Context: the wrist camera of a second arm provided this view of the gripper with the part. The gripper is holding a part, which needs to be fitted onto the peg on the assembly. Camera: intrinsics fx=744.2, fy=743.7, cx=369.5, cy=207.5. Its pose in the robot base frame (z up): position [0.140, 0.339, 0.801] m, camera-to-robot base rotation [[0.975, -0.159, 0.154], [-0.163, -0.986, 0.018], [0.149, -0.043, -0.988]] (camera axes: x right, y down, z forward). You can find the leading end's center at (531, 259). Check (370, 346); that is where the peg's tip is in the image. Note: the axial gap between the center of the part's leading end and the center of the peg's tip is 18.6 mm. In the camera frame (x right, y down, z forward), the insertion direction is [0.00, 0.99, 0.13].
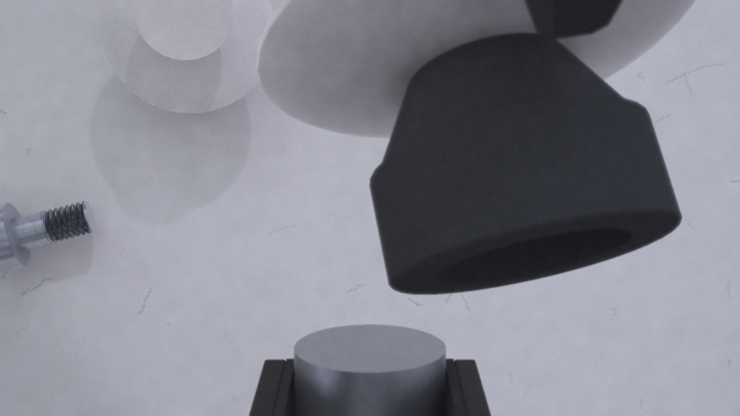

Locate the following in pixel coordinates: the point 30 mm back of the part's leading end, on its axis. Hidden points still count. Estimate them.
(476, 39)
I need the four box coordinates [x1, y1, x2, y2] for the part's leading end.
[390, 211, 682, 295]
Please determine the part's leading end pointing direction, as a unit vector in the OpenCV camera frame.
[0.18, 0.94, -0.28]
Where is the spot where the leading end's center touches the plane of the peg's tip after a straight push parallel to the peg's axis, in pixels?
(527, 407)
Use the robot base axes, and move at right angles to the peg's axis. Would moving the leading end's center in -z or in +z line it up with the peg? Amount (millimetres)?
-z, 26.1 mm
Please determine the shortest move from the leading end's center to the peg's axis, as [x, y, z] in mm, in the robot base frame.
[-14.8, 6.7, -26.1]
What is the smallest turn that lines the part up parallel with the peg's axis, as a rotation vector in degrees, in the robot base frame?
[25, -2, -7]
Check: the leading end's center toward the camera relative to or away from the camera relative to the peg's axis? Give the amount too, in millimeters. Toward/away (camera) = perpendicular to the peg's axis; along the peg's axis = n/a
toward, 21.8 mm
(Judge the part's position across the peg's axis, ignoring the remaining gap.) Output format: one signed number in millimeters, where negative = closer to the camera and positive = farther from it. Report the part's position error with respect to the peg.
-21.8
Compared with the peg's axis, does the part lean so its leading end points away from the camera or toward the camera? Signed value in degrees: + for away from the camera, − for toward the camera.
-23
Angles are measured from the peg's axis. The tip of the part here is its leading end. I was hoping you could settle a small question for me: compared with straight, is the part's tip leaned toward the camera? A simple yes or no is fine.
Yes
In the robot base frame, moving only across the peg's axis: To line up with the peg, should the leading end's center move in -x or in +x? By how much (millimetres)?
-x, 14.8 mm
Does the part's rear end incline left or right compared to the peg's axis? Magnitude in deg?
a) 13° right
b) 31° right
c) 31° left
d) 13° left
d
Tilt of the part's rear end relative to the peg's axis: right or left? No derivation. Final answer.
left
